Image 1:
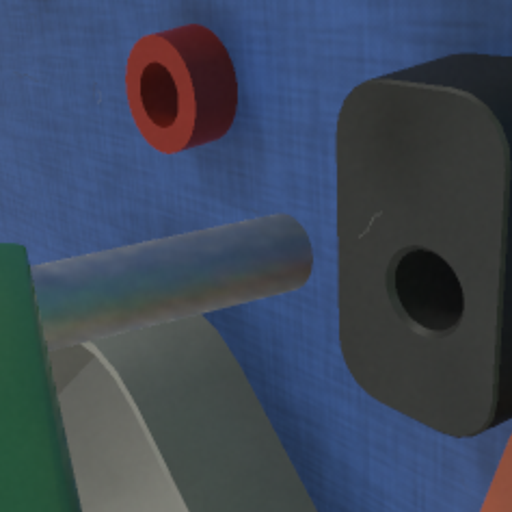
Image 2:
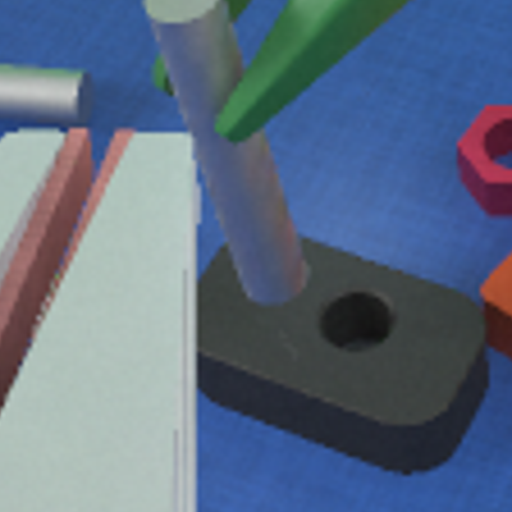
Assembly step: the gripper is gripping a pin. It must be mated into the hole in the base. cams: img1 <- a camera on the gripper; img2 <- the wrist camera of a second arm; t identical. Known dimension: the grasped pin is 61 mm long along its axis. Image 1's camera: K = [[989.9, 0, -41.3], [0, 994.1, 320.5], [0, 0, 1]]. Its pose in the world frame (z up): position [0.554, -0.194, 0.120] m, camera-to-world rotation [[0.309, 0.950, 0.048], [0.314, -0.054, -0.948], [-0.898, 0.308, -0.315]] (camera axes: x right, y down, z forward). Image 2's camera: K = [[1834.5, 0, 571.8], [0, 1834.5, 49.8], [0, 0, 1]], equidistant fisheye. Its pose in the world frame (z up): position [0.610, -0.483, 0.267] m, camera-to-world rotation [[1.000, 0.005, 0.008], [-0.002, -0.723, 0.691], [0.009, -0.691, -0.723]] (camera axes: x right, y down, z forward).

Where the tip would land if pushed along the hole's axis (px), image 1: (377, 218)
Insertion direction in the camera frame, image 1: [0.90, -0.31, 0.31]
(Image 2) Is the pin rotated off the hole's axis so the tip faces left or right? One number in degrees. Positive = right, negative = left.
5
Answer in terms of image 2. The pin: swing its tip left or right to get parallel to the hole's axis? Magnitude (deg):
Left, 5°
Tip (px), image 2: (275, 278)
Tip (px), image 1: (285, 252)
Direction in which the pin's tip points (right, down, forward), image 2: [0.09, 0.71, 0.69]
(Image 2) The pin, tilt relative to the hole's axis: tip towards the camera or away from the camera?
Towards
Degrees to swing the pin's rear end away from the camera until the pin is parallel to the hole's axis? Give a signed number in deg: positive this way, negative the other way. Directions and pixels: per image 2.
-3
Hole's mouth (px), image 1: (423, 292)
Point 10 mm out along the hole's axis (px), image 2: (352, 282)
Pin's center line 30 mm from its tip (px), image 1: (98, 295)
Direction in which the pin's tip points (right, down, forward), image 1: [0.91, -0.21, 0.35]
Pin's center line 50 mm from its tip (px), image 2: (201, 55)
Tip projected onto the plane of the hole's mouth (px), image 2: (287, 338)
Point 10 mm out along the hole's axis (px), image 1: (368, 314)
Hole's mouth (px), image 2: (357, 318)
